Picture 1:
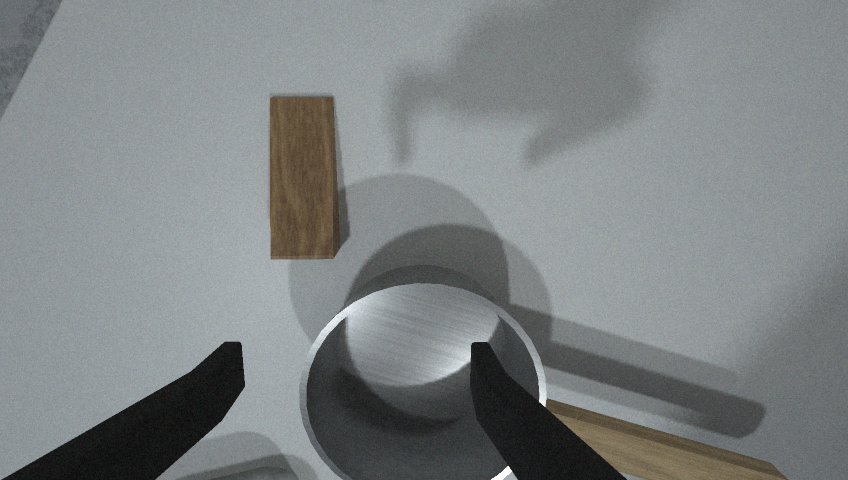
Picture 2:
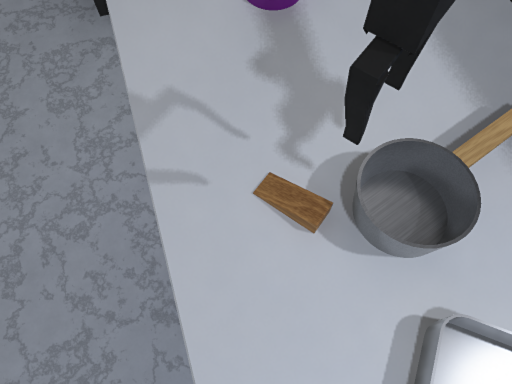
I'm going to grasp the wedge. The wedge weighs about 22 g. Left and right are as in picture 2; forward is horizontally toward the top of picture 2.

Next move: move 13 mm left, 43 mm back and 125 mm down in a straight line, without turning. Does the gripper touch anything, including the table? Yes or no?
Yes
